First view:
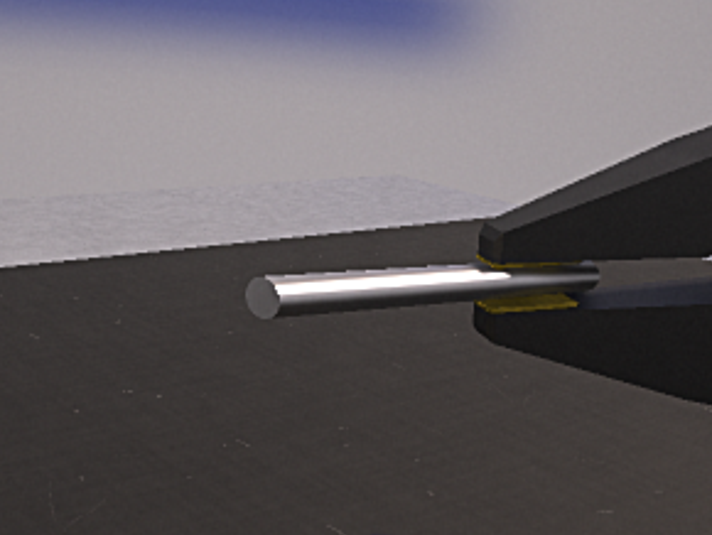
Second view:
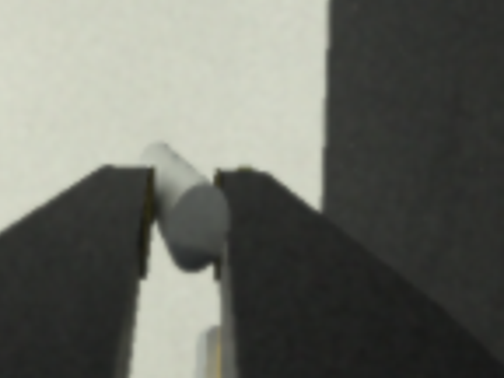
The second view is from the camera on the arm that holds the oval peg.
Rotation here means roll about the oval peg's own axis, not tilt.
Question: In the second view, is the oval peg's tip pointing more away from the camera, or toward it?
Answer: away
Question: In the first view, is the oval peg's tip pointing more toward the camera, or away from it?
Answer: toward
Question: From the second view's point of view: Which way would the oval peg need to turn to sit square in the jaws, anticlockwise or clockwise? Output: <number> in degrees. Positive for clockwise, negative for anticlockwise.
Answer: -10
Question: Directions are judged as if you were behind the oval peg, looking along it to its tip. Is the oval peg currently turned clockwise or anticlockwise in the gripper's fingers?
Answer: clockwise
